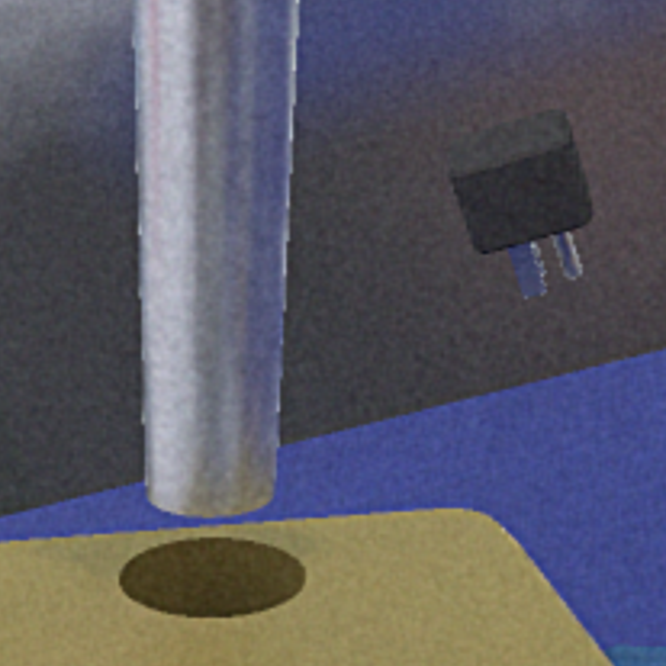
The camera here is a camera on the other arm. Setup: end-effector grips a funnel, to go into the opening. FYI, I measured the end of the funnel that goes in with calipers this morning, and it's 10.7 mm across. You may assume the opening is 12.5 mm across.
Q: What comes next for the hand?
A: It's lined up and straight, so push it straight in.
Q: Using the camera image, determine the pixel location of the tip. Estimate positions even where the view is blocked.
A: (210, 491)
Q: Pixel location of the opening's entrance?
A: (213, 575)
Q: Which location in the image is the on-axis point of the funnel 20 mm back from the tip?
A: (213, 198)
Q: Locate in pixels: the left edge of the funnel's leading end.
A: (145, 491)
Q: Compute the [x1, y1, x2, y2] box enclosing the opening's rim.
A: [118, 537, 306, 618]
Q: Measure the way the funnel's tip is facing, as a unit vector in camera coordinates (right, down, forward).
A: [-0.02, 0.99, 0.16]
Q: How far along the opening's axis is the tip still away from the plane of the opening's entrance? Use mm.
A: 5.9 mm
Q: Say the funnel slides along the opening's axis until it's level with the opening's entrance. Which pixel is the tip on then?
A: (209, 575)
